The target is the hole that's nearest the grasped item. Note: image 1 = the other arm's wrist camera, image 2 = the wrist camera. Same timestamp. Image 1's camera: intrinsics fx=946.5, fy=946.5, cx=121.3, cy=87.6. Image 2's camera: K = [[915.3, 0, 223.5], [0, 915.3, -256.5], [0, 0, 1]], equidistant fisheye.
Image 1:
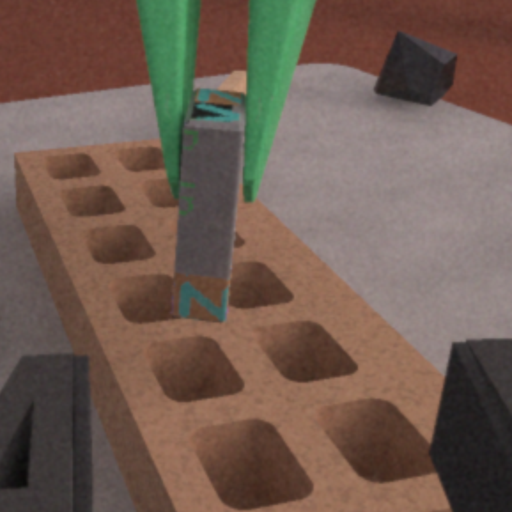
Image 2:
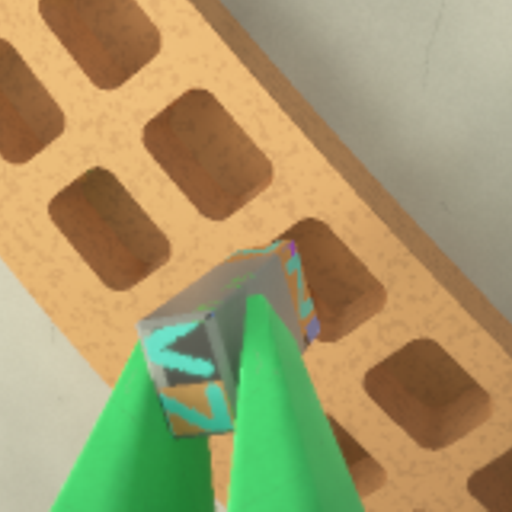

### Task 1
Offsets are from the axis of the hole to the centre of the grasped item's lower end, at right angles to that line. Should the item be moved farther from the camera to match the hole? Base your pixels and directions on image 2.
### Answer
Yes
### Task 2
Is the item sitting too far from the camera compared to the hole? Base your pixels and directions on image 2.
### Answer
No
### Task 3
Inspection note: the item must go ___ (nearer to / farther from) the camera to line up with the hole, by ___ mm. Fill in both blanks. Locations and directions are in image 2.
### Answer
Farther from, 4 mm
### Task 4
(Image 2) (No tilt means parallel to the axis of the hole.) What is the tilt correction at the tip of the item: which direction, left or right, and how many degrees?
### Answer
Left, 7°
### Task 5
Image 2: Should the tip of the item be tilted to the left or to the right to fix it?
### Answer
The tip should be tilted to the left.
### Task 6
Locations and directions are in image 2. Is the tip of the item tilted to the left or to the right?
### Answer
The tip is tilted to the right.
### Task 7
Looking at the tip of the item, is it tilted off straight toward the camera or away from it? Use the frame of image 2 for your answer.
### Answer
Away
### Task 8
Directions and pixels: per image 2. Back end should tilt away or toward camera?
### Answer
away
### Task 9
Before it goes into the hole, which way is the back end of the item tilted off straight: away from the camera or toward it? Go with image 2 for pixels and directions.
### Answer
The back end is tilted 2° toward the camera.
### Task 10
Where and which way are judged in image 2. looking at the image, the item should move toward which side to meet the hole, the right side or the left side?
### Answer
the right side
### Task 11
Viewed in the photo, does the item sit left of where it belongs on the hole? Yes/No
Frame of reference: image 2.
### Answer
Yes
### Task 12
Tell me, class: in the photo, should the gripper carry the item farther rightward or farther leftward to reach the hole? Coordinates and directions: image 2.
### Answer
It should carry it farther rightward.
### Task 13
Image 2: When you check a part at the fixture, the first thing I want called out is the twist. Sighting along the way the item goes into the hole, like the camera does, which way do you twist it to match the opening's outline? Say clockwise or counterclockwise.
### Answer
counterclockwise
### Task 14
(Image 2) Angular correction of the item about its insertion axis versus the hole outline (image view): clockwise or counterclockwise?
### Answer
counterclockwise
